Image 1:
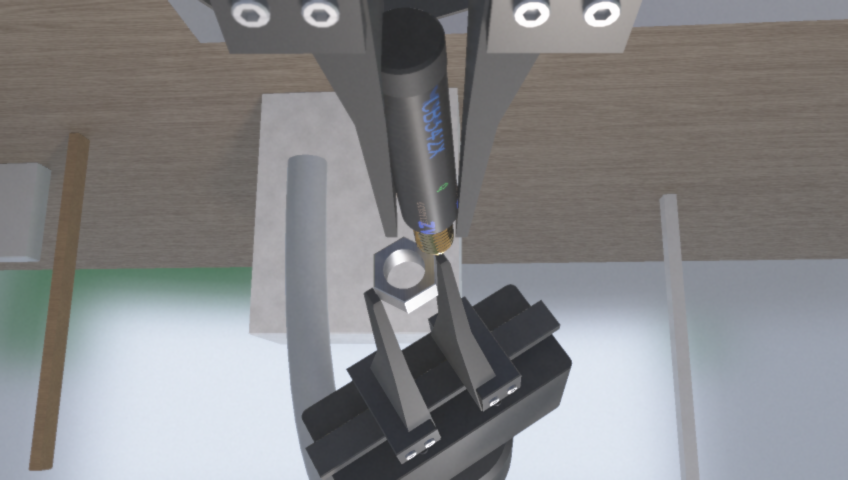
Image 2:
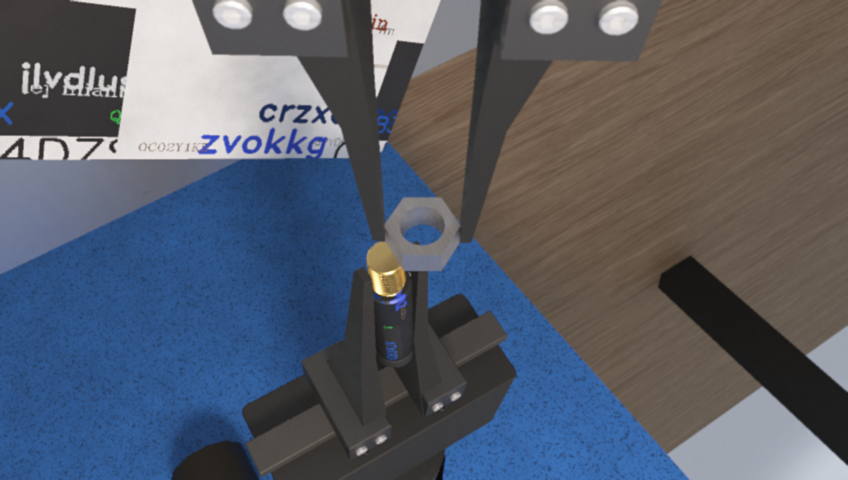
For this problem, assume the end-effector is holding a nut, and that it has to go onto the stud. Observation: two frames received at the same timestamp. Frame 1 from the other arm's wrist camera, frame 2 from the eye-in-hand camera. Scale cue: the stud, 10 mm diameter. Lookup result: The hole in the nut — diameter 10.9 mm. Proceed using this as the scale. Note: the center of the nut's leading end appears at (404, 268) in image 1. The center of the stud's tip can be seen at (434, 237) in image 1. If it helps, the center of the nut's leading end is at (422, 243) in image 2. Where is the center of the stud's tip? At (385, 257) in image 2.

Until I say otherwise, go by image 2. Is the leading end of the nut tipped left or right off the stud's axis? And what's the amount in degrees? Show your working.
Leading end at (422, 243)
10 mm back along its center line: (422, 222)
If it were straight, that would be at (422, 223)
The difference has a component of 0.6 px left
At about 4.2 px/mm, that's 0.6 / 4.2 = 0.1 mm
Its rear end leans asin(0.1 / 10) = 1° that way, so its leading end points right
Answer: 1 degree right

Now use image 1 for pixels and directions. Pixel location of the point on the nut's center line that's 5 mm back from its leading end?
(406, 275)

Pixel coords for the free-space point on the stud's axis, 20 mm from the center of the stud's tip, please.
(440, 269)

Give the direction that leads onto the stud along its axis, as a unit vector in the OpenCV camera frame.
[-0.09, -0.44, -0.90]

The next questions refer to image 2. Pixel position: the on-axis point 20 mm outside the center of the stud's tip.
(381, 219)

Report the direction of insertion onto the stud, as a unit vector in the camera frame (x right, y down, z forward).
[0.00, 0.46, 0.89]

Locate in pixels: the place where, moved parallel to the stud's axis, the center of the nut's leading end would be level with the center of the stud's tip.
(422, 256)

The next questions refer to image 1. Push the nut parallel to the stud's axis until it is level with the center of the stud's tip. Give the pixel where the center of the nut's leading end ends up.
(400, 256)
